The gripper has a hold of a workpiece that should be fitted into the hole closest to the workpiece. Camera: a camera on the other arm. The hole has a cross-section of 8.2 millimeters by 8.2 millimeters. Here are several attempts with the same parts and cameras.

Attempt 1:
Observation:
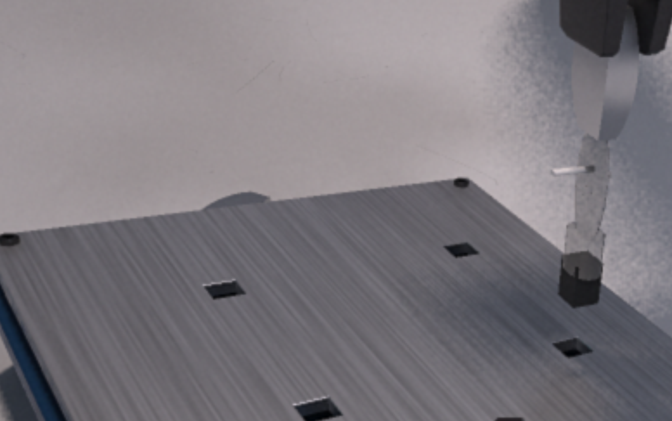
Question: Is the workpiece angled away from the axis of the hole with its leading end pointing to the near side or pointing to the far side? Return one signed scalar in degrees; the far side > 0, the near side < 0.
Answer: 0.0
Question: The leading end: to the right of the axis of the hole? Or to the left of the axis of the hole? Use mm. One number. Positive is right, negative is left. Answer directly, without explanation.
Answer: 0.0
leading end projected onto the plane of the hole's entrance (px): (572, 347)

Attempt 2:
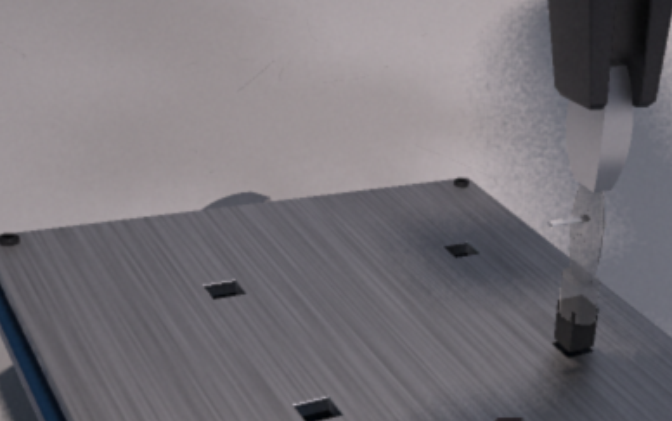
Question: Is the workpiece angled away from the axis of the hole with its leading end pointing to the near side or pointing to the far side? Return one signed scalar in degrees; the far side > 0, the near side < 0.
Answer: 0.0
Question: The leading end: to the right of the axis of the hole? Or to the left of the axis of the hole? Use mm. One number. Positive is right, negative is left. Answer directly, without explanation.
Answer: 0.1
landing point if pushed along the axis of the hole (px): (573, 347)

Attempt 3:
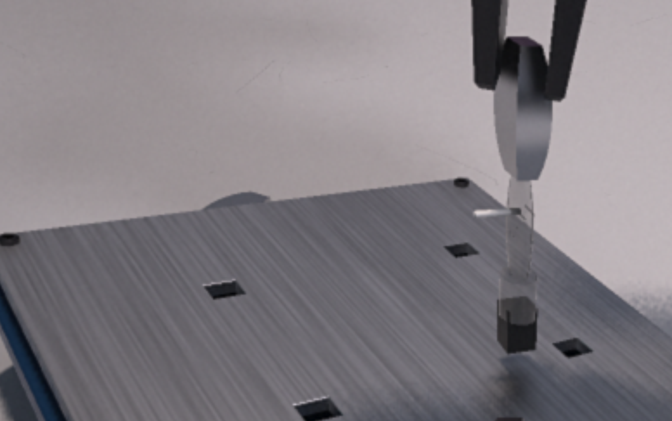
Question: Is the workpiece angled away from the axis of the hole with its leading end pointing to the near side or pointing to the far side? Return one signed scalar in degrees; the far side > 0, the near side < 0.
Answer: -3.7
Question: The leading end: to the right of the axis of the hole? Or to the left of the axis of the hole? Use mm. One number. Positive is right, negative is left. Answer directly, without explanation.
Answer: -14.5
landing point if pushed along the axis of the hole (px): (515, 362)

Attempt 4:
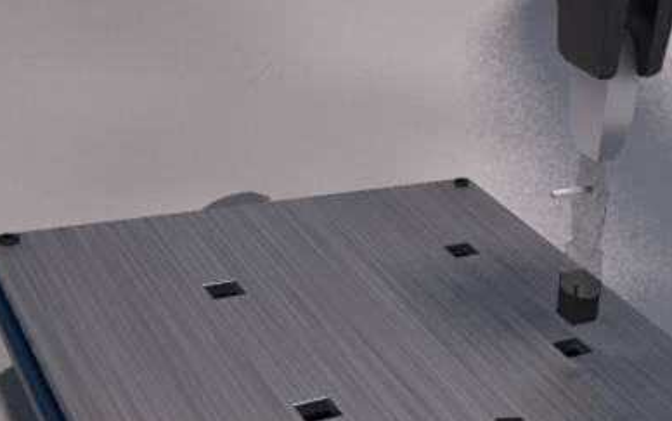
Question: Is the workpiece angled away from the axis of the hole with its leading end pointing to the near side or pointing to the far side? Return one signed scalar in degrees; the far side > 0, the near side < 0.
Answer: 0.0
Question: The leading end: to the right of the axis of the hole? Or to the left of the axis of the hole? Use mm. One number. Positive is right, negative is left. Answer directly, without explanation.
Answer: 0.0
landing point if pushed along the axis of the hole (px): (572, 347)

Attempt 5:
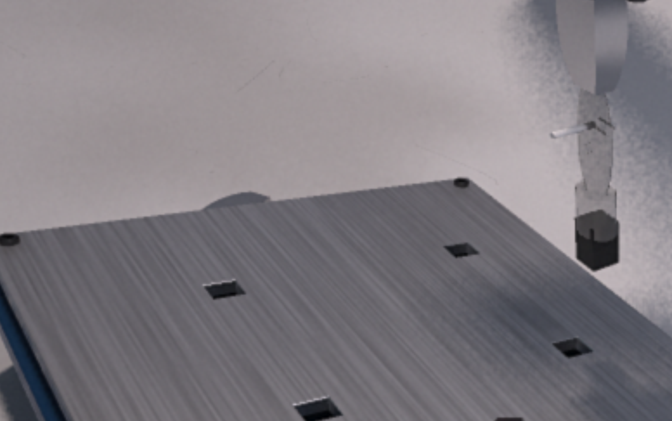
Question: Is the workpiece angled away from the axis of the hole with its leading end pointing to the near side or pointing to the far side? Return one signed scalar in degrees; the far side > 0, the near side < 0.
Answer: 5.0
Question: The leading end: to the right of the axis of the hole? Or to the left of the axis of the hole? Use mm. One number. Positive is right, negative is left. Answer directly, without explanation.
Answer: 3.7
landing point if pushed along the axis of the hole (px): (585, 359)

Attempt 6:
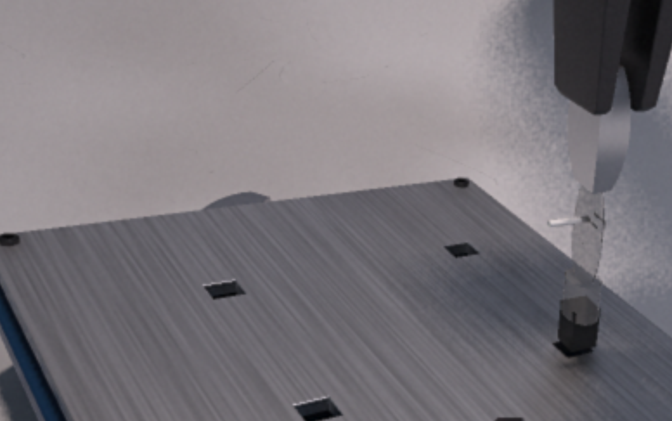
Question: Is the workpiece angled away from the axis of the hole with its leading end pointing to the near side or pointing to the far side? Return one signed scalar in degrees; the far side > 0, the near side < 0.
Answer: -0.1
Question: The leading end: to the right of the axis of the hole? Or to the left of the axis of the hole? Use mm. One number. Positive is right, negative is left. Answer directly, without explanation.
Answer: 0.9
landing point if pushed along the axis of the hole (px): (576, 345)

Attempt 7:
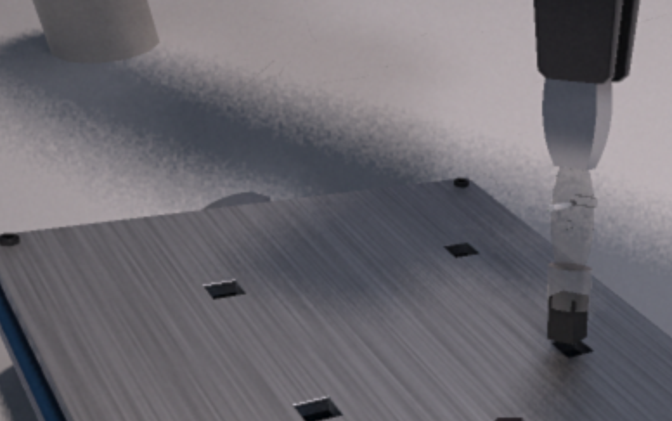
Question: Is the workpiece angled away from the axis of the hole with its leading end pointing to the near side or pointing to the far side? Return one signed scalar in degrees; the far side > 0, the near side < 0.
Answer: -13.2
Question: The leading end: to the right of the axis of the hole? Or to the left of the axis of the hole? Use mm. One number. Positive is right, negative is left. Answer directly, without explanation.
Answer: -1.8
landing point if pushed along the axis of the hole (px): (566, 347)

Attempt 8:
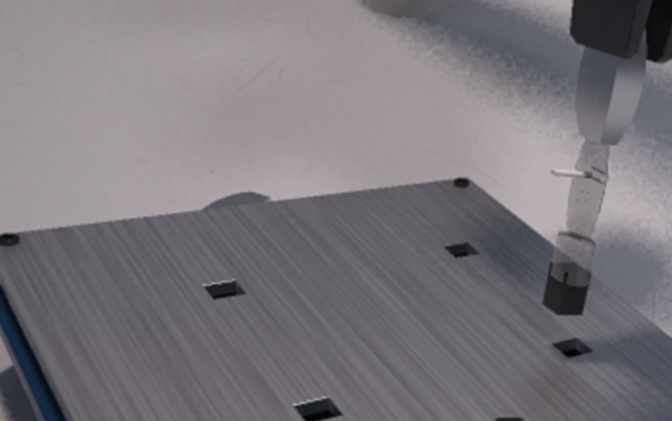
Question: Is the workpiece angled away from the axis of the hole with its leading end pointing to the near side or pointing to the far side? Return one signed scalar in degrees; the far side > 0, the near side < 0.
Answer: -10.5
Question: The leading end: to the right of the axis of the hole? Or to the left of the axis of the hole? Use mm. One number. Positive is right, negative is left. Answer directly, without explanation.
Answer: -3.8
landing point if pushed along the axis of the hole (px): (558, 345)
